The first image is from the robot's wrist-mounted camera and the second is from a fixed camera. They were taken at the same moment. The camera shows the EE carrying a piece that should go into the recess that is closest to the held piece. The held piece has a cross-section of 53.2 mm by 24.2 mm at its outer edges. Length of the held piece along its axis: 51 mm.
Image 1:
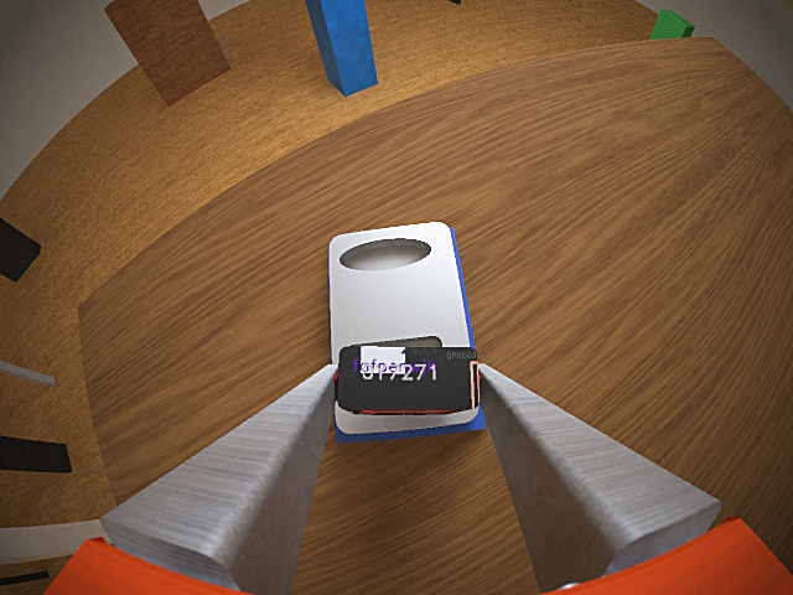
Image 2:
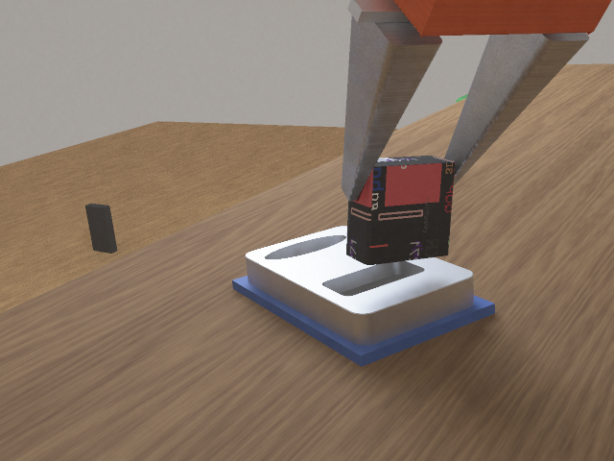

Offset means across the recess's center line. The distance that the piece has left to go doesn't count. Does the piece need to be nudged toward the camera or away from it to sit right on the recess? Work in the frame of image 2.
Away from it

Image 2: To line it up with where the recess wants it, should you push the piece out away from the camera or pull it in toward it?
Push out

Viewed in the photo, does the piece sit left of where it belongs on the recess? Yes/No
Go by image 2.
No

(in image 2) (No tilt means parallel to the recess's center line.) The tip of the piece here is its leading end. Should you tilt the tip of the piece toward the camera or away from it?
away

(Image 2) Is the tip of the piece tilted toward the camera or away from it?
toward

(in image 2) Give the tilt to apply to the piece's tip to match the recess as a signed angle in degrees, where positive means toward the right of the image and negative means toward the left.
+6.2°
